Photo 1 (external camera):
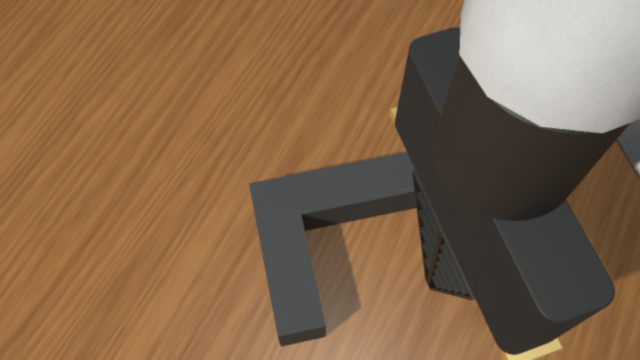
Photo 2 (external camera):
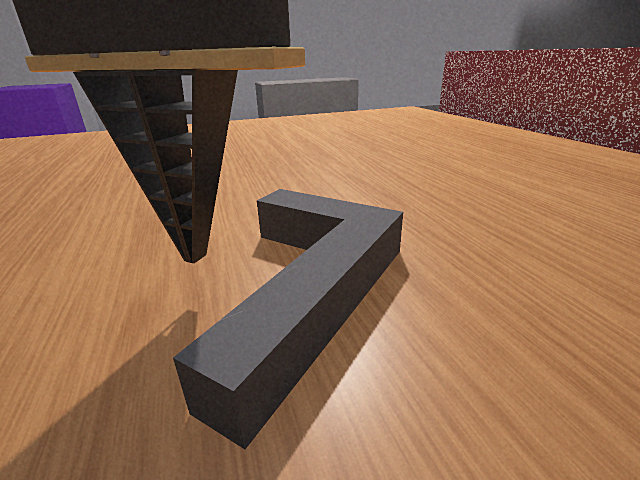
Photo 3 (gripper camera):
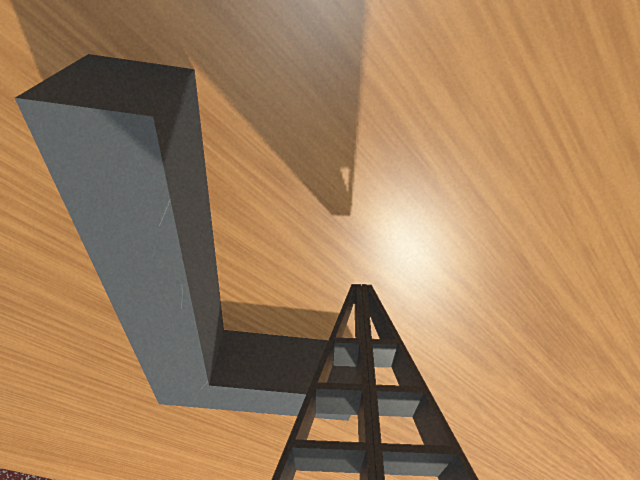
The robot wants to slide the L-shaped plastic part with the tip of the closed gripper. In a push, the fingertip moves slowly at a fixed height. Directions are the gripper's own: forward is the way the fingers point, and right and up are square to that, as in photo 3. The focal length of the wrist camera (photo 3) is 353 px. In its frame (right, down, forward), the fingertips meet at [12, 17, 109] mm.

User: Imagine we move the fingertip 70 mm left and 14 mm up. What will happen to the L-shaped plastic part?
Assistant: It slides, and turns counterclockwise by about 20° (seen from above).

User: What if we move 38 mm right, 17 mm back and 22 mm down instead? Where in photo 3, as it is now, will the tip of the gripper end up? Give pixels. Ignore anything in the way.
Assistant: [479, 383]
